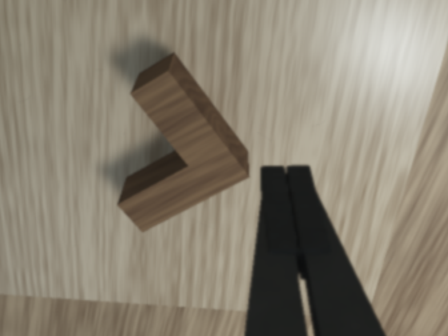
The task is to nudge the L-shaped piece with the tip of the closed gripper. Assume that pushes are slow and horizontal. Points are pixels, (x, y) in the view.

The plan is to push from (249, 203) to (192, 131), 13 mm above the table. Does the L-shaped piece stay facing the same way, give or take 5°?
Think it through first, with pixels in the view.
In the view, it goes mostly up.
The center of mass is at (183, 149).
The push's line passes right of the center of mass.
Pushing up, right of the center of mass, turns it counterclockwise.
Answer: No.
